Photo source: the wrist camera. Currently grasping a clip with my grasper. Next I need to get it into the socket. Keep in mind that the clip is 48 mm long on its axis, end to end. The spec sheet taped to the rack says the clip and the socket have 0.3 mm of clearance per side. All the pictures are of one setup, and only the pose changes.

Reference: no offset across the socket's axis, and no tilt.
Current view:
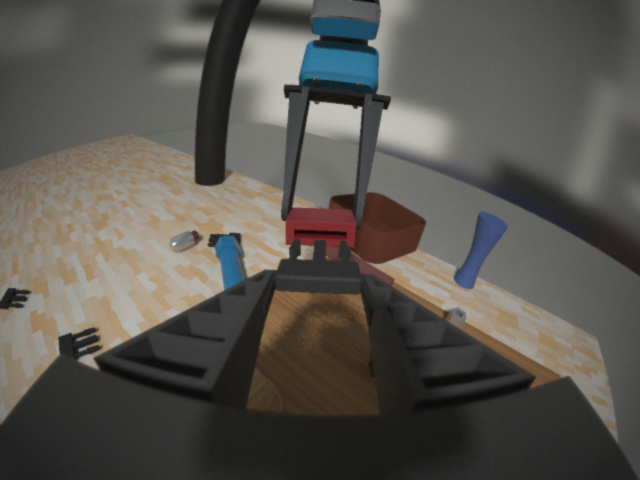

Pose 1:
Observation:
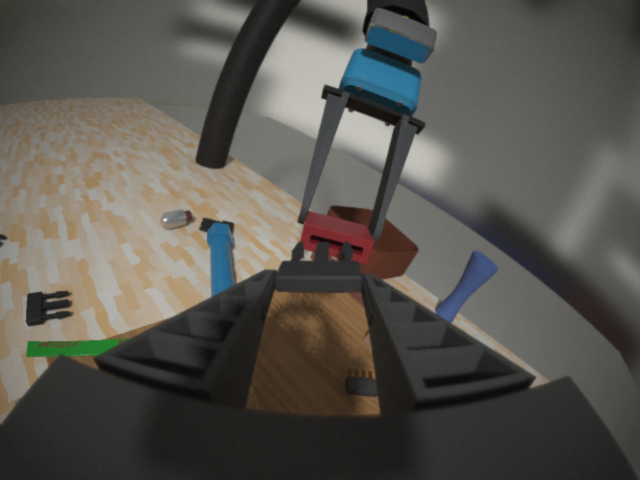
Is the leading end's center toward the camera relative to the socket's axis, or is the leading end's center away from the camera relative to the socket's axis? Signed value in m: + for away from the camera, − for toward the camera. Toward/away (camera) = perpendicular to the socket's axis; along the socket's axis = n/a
-0.0034
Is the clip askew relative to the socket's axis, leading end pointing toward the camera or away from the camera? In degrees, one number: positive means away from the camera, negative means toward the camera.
+0.7
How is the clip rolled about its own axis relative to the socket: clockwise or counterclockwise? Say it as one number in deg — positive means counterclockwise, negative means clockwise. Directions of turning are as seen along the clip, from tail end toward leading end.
+16.3
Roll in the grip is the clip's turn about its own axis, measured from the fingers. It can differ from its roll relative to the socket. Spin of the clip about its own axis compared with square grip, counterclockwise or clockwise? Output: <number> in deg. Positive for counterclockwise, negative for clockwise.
+3.9
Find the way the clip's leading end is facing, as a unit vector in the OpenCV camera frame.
[0.06, -0.32, 0.95]

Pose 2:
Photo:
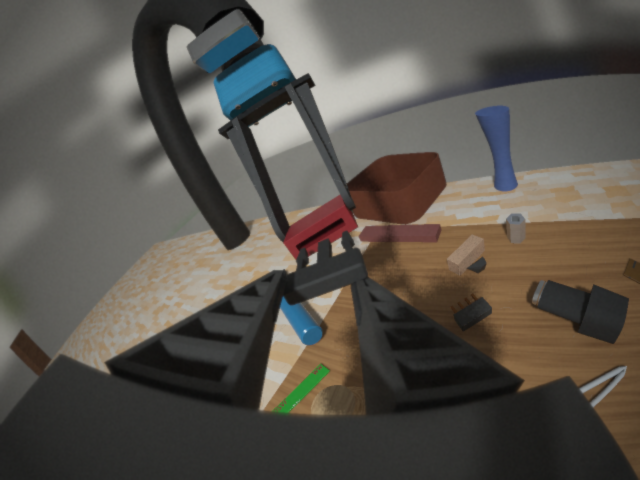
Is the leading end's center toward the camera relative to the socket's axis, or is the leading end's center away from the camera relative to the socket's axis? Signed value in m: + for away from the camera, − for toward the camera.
+0.0015
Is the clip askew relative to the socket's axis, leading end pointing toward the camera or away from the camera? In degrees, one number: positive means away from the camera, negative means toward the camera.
-0.2
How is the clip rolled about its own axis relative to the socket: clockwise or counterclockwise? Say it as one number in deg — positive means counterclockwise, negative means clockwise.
-9.1
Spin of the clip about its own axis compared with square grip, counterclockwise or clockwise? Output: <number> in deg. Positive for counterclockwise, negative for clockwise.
+26.2
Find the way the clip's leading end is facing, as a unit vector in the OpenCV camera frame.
[0.02, -0.36, 0.93]

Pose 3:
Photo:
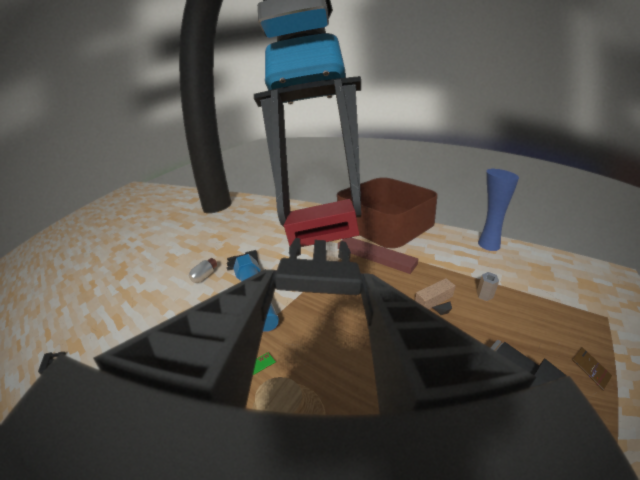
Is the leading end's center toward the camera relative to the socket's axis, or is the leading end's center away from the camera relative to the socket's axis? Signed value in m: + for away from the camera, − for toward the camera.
+0.0040
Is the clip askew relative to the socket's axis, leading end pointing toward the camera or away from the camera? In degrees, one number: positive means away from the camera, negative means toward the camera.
0.0
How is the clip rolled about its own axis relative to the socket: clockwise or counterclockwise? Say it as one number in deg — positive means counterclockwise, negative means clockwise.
-16.2
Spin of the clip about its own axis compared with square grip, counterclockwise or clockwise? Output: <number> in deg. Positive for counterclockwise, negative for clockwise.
-1.5
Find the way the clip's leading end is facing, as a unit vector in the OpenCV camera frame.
[0.02, -0.35, 0.94]

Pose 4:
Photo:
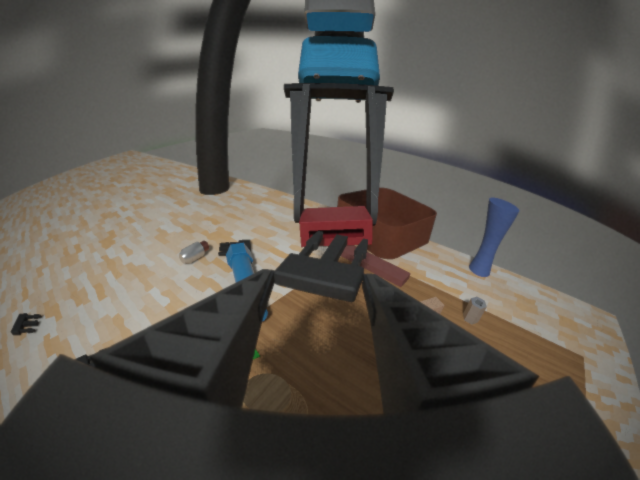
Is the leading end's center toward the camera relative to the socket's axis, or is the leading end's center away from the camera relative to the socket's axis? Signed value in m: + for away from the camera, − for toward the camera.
-0.0008
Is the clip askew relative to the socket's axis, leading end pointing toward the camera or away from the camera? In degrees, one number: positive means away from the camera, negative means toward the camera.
-2.7
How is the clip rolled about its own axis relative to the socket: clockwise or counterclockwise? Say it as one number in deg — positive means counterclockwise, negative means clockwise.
-5.0
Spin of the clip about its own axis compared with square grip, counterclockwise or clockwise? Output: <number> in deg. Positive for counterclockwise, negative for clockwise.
+1.0
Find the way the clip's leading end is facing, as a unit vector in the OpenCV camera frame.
[0.33, -0.42, 0.85]

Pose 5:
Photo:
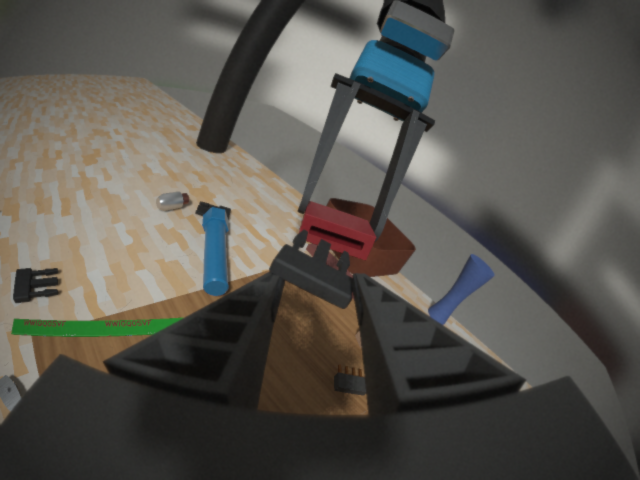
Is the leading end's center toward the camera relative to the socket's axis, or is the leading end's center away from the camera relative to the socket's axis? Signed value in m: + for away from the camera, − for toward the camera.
+0.0018
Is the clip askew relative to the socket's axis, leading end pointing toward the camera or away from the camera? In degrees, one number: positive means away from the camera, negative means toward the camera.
+1.4
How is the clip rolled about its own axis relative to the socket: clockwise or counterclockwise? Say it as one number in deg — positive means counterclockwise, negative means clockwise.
-7.6
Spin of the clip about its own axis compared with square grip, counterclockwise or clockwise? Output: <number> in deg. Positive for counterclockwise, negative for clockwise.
-24.2
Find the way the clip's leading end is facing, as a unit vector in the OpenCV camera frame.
[0.14, -0.33, 0.93]

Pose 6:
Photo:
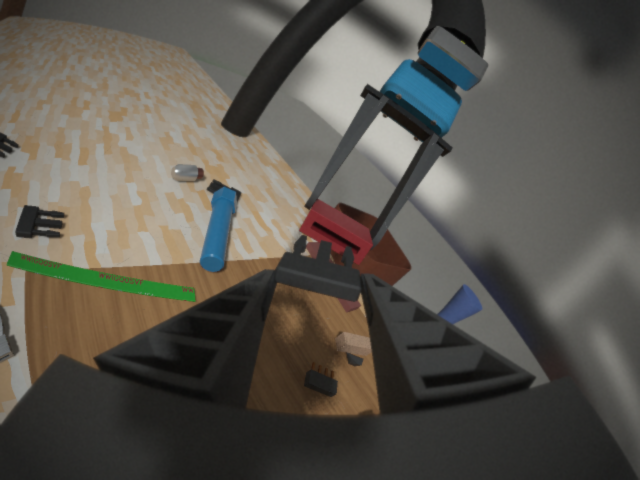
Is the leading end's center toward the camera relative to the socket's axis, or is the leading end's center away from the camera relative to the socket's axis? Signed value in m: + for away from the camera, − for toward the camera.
+0.0008
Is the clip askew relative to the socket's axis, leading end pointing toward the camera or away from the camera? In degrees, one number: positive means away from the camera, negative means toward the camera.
0.0
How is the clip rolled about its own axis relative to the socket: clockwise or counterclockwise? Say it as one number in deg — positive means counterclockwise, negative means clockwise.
+16.5
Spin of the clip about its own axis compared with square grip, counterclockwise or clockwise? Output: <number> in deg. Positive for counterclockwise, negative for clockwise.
-11.0
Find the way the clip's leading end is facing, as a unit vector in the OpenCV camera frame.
[0.09, -0.33, 0.94]
